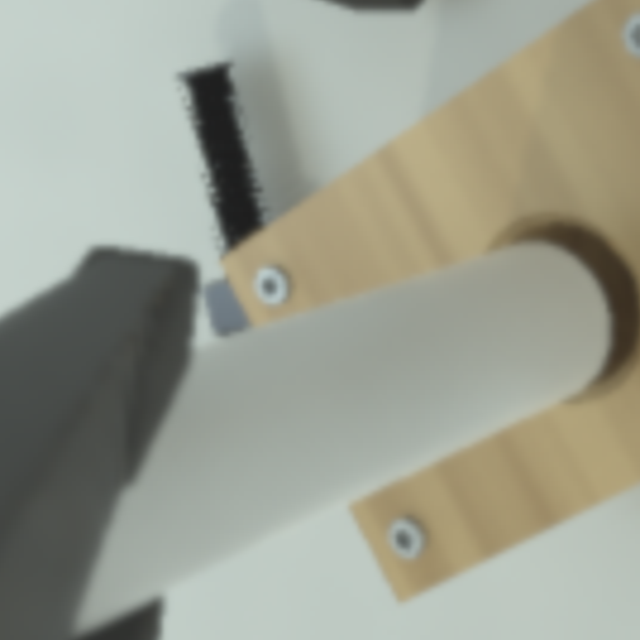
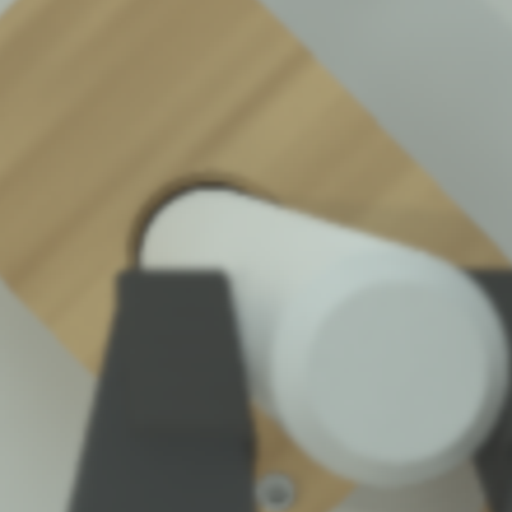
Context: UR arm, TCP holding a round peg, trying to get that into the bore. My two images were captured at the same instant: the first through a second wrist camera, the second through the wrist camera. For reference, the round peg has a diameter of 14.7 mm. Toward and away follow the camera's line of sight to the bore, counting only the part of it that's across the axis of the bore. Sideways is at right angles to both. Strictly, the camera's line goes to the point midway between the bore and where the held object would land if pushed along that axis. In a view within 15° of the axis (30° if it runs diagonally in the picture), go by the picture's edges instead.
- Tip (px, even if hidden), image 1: [546, 318]
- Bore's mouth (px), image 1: [558, 308]
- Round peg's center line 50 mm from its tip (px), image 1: [220, 448]
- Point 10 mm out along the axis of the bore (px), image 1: [507, 333]
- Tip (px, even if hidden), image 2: [210, 260]
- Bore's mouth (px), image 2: [212, 258]
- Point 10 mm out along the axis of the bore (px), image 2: [222, 267]
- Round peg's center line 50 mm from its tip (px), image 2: [306, 317]
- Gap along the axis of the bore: 2.3 mm
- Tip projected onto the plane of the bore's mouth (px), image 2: [208, 258]
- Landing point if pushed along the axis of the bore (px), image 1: [558, 312]

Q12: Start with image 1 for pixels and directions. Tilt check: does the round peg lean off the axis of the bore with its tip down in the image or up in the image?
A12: Down

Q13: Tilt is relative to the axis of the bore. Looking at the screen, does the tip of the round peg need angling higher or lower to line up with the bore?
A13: Higher

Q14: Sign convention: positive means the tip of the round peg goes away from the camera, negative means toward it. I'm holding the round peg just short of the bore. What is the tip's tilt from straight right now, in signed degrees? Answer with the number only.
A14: 2

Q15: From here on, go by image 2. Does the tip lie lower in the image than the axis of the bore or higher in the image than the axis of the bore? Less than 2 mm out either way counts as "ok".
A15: ok
